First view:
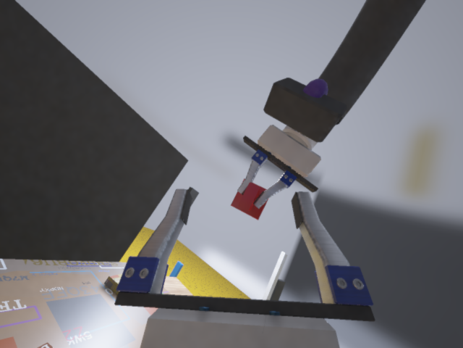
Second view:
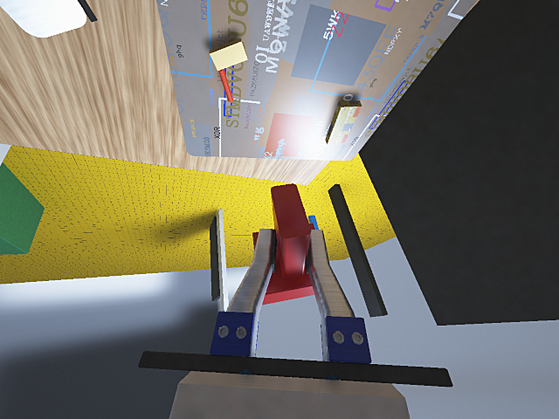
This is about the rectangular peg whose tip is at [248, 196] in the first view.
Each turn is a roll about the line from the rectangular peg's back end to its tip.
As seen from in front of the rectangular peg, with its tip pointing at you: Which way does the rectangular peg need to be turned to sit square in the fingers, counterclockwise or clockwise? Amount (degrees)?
Clockwise, 13°
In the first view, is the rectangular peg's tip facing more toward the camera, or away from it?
Toward
